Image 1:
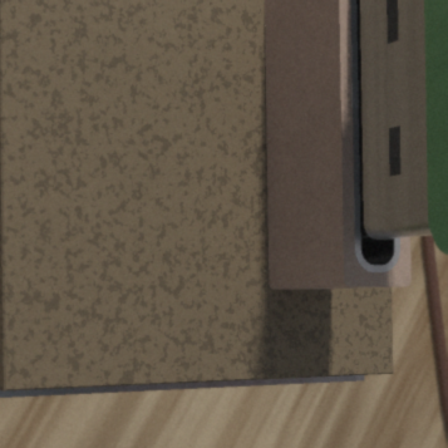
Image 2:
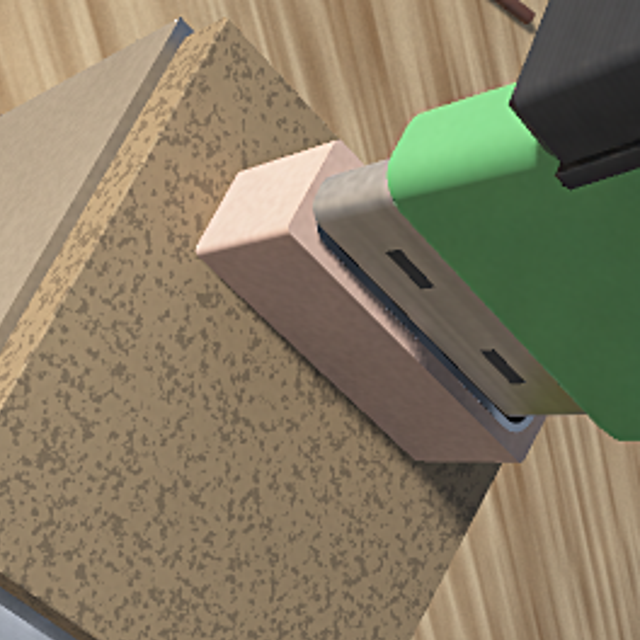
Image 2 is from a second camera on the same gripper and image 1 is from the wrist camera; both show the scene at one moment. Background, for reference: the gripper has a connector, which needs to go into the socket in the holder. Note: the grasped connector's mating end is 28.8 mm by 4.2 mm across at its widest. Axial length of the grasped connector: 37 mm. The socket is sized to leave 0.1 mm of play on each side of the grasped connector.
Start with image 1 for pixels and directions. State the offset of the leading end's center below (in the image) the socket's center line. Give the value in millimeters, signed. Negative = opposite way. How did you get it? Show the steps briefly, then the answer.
Leading end at (376, 96), socket at (375, 122)
Gap along the axis ≈ 1.1 mm
Pushed straight in, it lands at (367, 98)
Its miss has a component of 25.4 px up in the image
Scale that way ≈ 9.88 px/mm
Offset = 25.4 / 9.88 = 2.6 mm
Answer: -2.6

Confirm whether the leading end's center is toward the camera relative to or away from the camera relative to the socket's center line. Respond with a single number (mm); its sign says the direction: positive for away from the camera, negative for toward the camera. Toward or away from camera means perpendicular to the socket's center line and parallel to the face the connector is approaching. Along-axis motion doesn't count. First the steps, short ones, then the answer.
Image 1: leading end at (376, 96), socket at (375, 122)
Image 2: leading end at (425, 303), socket at (435, 311)
Let g be the gap along the axis, d the offset away from image 1's camera, and s the offset downward in image 1
s ≈ -2.6 mm
In image 1 it looks 0.6 mm out along the axis: 0.73 g + 0.68 d + 0.01 s = 0.6
In image 2 it looks -0.8 mm across the axis (down is positive): -0.9 d + 0.43 s = -0.8
Solving: g = 1.2 mm, d = -0.4 mm
Answer: -0.4
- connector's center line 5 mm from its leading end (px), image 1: (419, 83)
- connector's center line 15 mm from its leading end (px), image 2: (613, 277)
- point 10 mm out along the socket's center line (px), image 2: (552, 296)
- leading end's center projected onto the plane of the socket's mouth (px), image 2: (413, 304)
